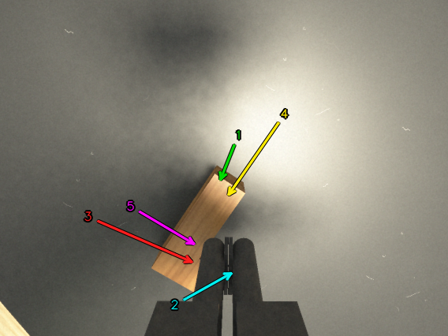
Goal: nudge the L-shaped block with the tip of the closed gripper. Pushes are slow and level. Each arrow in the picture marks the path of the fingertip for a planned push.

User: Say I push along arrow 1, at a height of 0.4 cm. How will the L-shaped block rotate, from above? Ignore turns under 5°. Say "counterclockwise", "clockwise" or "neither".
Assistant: neither
